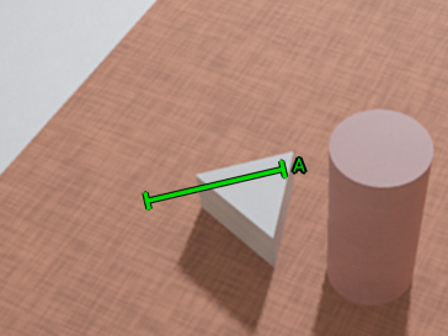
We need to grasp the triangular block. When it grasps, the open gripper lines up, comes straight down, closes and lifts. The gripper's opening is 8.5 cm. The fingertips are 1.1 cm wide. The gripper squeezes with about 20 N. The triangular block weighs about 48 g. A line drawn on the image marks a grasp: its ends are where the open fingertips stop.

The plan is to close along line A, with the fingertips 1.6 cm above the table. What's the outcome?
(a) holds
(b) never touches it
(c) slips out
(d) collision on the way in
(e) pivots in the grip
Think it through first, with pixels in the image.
Open fingertips: [147, 200] and [283, 169]
Way in: a finger hits the triangular block at [290, 159].
Answer: d
